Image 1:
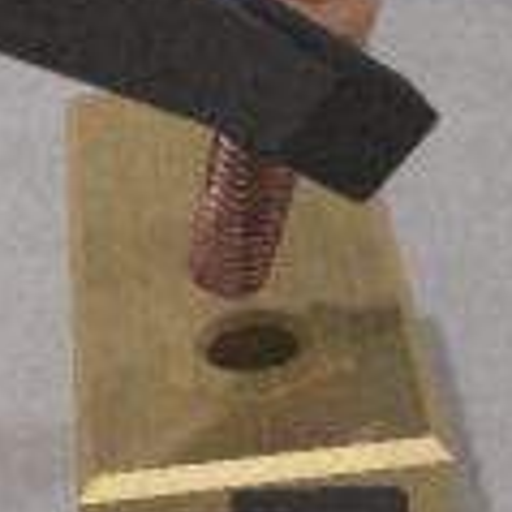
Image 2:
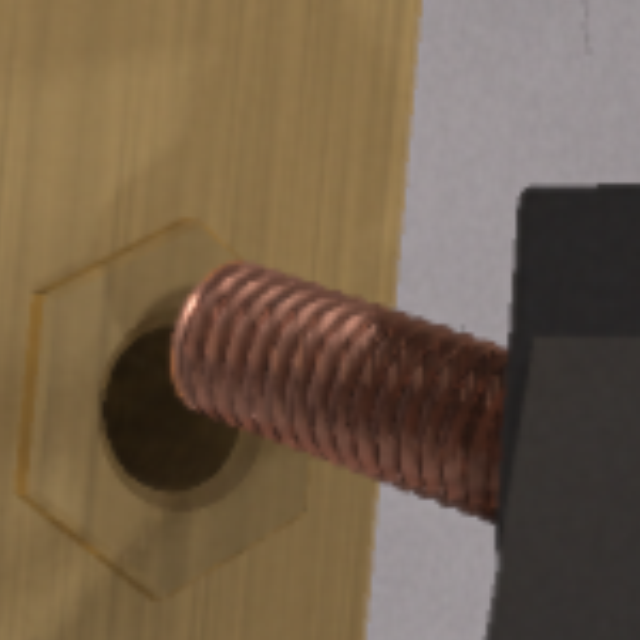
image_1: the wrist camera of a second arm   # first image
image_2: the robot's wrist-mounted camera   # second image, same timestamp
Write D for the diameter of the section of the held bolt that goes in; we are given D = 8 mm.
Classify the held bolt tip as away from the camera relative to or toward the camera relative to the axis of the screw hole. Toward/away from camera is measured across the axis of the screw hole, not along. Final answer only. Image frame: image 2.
Toward
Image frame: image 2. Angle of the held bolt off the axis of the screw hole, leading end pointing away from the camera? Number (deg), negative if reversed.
-16
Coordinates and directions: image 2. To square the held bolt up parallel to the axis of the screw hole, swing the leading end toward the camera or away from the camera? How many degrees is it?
Away, 16°
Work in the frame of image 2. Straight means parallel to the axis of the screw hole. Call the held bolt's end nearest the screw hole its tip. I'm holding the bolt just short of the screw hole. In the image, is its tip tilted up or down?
Up
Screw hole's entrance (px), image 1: (252, 340)
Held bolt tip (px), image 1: (224, 272)
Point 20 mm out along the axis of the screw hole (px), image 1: (230, 134)
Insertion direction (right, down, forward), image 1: [0.08, 0.78, 0.62]
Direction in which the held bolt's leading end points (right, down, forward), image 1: [-0.23, 0.63, 0.74]
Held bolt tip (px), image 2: (221, 336)
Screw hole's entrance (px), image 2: (184, 409)
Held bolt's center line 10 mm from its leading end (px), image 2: (383, 393)
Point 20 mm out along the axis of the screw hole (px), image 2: (437, 426)
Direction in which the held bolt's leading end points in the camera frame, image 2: [-0.82, -0.29, 0.49]
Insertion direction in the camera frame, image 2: [-0.68, -0.05, 0.73]
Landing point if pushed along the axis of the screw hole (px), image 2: (162, 334)
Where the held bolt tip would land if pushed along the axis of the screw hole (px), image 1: (230, 322)
